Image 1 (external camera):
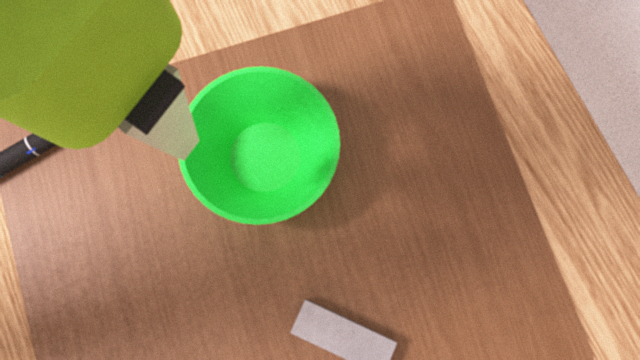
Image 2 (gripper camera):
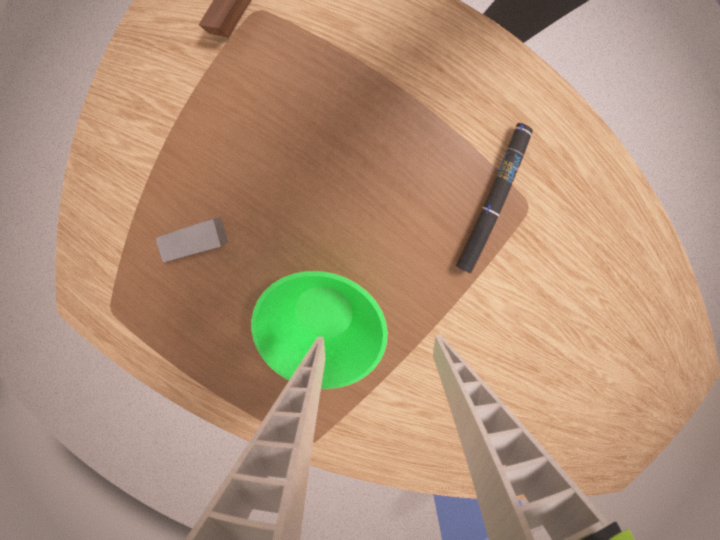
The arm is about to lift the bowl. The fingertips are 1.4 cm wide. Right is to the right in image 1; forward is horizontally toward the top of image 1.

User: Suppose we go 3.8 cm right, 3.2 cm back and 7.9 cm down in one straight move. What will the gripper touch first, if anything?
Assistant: The bowl
